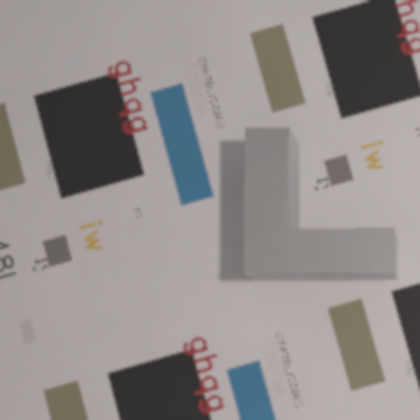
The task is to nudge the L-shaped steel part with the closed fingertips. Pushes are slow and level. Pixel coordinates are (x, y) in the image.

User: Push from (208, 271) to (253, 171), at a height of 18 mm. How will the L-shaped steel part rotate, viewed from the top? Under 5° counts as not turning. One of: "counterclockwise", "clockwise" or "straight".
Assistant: clockwise

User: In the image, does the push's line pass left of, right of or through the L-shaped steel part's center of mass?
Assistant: Left of it

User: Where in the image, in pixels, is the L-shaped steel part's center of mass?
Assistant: (302, 226)
